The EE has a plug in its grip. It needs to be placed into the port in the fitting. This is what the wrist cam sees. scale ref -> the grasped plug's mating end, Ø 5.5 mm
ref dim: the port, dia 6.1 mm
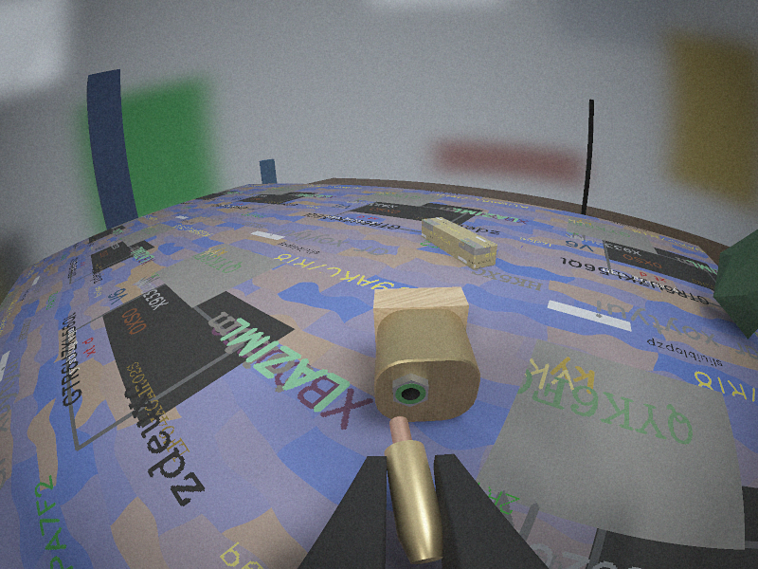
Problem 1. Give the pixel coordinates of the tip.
[398, 419]
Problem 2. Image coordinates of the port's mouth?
[410, 394]
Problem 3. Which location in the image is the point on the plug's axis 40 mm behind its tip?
[424, 550]
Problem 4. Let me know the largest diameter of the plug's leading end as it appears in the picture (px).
13 px
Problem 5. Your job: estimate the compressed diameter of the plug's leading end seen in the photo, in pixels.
7 px
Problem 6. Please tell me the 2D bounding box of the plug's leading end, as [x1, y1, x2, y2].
[391, 416, 404, 423]
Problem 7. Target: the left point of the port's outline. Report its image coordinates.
[401, 394]
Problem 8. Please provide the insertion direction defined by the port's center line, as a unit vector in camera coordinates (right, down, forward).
[0.03, -0.46, 0.89]
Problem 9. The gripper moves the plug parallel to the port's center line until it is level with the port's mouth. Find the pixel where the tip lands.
[397, 393]
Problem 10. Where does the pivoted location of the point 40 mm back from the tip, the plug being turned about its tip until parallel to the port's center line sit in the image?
[399, 552]
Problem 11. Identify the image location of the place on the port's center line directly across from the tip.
[412, 420]
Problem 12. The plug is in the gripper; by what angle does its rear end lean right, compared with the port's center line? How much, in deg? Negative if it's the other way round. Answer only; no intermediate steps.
8.0
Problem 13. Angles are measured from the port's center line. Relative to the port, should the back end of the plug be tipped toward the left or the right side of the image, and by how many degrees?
Toward the left side, 8.0 degrees
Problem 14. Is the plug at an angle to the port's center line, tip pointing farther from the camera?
No
